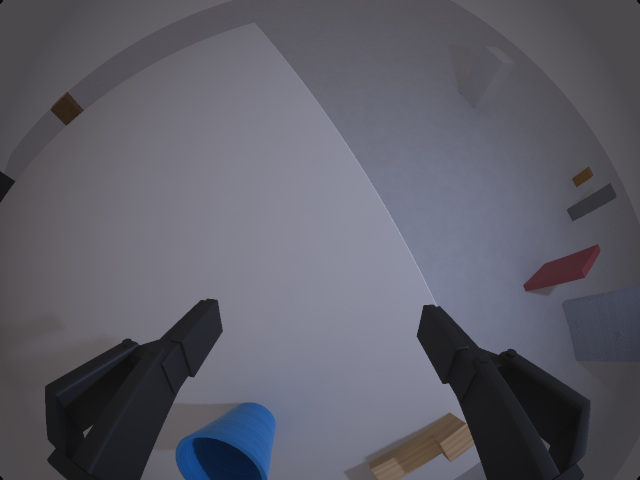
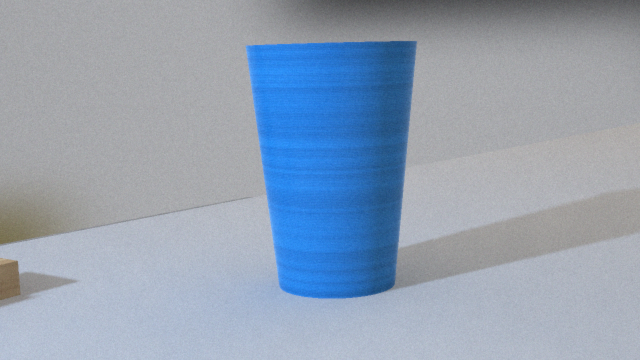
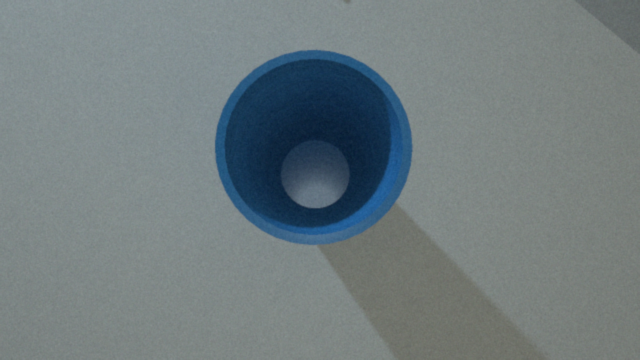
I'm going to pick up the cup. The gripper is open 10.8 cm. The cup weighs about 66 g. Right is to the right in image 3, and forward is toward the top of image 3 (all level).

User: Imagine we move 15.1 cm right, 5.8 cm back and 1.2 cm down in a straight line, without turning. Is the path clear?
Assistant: Yes
